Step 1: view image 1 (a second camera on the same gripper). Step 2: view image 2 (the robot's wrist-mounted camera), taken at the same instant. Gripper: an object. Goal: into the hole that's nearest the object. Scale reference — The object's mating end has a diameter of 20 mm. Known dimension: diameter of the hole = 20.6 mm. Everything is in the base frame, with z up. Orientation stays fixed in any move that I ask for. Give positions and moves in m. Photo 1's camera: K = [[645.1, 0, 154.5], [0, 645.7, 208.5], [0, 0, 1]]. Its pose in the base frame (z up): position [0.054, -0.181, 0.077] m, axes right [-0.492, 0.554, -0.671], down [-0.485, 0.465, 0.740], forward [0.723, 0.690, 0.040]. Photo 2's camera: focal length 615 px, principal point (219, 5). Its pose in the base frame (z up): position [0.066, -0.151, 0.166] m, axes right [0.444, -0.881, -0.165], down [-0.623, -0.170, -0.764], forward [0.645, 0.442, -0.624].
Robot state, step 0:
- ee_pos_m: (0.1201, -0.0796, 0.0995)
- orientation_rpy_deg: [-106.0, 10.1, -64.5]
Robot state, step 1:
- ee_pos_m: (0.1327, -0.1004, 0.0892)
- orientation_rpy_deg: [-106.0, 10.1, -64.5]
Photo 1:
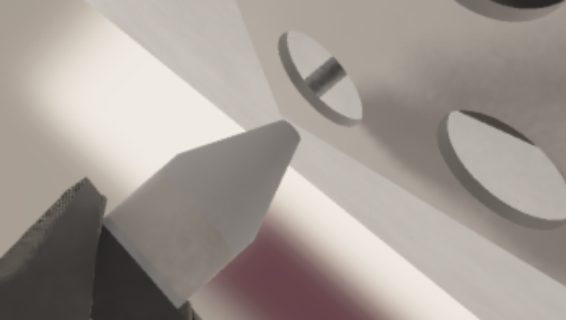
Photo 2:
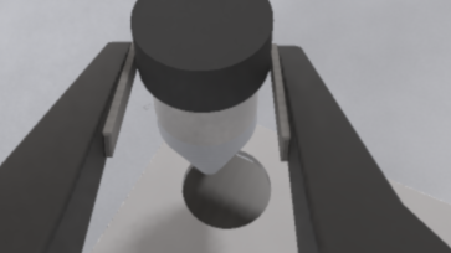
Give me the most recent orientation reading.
[-106.0, 10.1, -64.5]
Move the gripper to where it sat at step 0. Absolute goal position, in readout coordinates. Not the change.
(0.1201, -0.0796, 0.0995)
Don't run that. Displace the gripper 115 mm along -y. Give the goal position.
(0.1327, -0.2154, 0.0892)
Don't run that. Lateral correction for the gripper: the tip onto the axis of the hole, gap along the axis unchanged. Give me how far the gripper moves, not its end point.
(0.0015, -0.0035, -0.0007)
